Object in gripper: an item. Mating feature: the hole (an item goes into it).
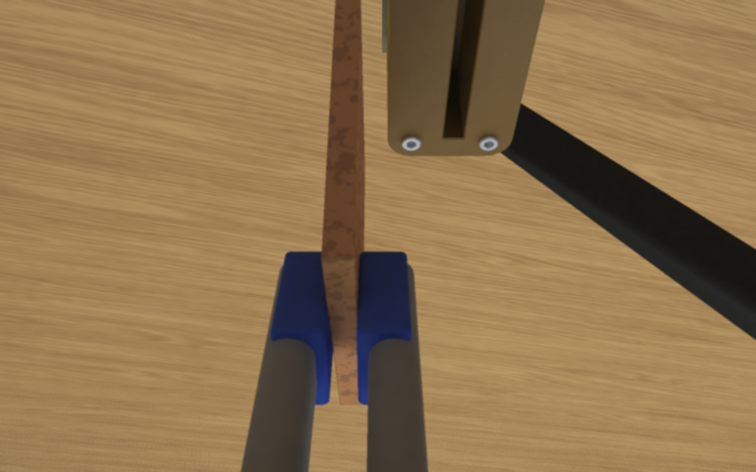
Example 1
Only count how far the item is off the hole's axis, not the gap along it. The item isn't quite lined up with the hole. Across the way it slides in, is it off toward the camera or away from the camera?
away
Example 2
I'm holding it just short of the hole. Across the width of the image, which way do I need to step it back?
To the right.
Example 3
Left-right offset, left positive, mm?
23.2 mm
